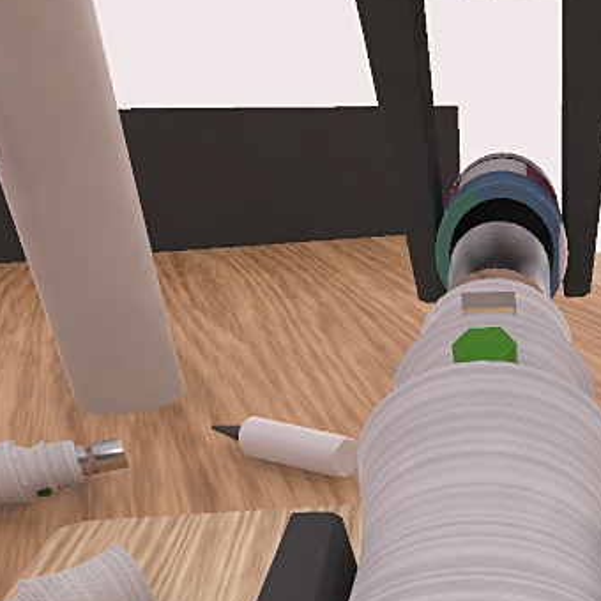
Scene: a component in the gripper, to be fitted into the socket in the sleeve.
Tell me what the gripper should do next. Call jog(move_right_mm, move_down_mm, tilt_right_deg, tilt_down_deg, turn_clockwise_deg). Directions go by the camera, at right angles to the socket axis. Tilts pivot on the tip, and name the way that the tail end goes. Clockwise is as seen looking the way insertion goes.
jog(0.2, 0.9, 1, -14, 0)
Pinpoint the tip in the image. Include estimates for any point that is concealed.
[499, 269]
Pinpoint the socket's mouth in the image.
[501, 256]
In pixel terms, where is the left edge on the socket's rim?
[449, 256]
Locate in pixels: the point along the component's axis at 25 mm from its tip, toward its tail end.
[495, 368]
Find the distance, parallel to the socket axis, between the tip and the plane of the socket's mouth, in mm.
Can't tell exactly when looking along the axis: about 9 to 23 mm. A side view would settle it.
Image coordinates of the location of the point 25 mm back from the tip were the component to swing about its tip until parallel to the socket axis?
[496, 324]
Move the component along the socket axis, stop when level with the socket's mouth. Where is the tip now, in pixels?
[500, 250]
